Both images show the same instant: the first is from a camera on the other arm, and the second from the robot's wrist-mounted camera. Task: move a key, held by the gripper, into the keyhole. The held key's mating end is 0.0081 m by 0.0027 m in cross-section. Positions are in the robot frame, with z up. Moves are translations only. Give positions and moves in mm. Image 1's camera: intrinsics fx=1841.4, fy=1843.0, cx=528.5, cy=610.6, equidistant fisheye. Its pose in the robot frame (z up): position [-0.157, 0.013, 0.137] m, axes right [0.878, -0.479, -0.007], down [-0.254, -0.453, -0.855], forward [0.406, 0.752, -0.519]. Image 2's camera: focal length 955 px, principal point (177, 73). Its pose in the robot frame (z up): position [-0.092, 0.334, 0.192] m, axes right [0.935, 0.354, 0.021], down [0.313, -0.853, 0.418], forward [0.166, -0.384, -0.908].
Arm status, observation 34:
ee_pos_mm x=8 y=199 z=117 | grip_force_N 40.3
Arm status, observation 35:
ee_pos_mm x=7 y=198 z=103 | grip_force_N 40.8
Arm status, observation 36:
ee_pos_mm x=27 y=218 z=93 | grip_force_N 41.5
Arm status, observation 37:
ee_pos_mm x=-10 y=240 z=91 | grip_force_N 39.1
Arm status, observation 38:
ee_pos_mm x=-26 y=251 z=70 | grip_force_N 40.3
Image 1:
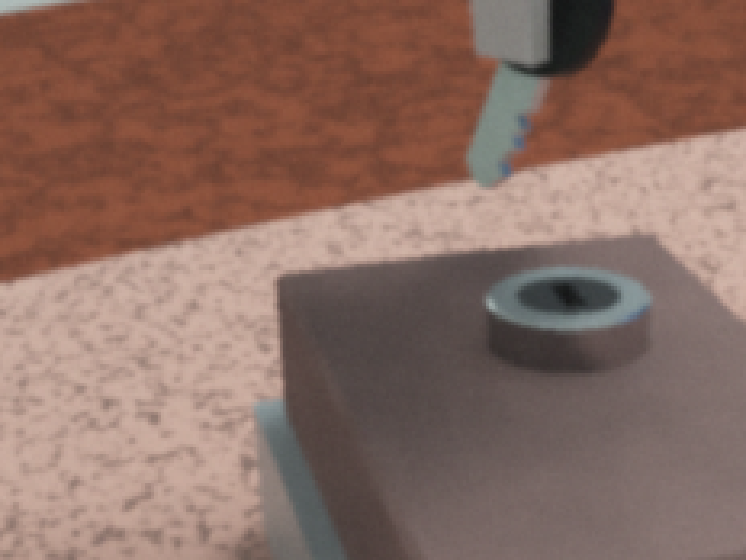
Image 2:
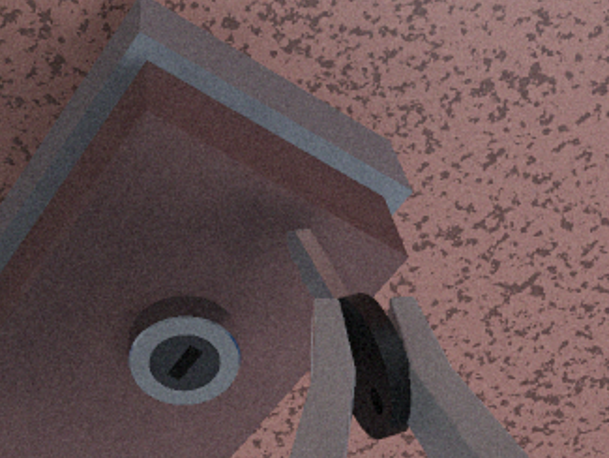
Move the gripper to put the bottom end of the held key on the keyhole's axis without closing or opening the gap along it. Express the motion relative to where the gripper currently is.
x=-7 y=-37 z=0
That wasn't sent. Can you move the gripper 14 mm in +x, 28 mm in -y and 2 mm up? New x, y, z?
x=-12 y=223 z=72
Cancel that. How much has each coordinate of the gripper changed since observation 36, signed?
x=-53 y=33 z=-23
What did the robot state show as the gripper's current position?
x=-26 y=251 z=70
